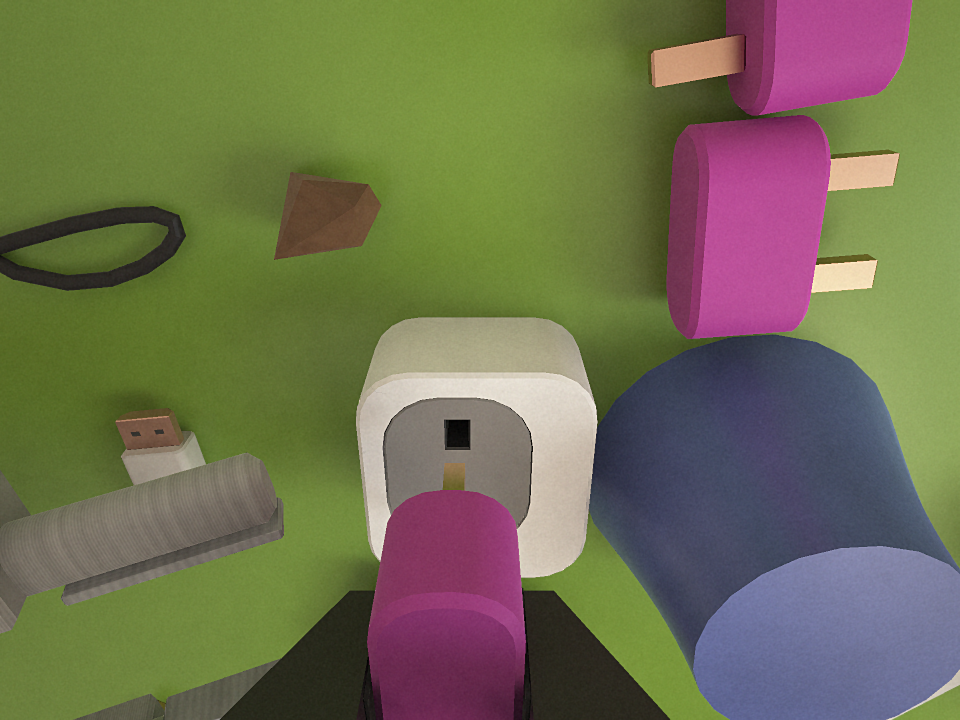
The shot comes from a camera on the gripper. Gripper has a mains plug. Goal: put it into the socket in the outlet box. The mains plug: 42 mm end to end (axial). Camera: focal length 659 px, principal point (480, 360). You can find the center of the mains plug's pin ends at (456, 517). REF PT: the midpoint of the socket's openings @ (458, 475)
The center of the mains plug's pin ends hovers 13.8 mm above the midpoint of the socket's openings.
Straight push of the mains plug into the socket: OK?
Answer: Yes. It's lined up and straight, so push it straight in.

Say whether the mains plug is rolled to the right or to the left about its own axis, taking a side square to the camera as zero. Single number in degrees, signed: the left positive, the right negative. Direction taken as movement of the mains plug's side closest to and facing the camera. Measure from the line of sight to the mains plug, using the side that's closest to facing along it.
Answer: +3
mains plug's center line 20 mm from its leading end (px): (452, 594)
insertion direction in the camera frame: [0.00, -0.47, 0.88]
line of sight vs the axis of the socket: 38°
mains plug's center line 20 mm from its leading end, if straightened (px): (452, 594)
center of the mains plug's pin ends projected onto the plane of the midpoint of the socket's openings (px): (458, 475)
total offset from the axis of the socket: 0.0 mm
